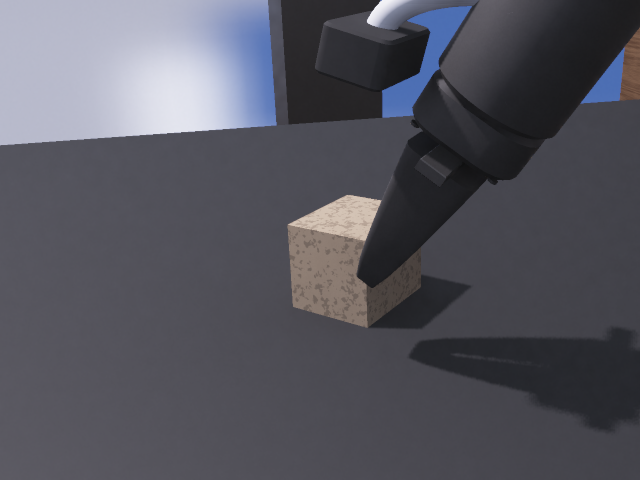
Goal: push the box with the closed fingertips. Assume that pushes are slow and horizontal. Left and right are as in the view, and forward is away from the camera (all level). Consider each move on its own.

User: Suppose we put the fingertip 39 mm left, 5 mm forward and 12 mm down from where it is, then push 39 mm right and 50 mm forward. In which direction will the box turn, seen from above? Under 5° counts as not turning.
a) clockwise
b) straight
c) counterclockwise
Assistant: c

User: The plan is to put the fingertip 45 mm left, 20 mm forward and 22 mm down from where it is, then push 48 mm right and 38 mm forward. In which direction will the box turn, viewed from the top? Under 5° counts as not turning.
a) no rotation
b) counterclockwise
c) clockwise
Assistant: b

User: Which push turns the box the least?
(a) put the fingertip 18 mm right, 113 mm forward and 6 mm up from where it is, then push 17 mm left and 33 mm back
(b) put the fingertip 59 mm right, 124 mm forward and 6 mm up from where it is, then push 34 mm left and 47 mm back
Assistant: (a)

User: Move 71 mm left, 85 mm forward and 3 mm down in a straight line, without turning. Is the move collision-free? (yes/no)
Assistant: no
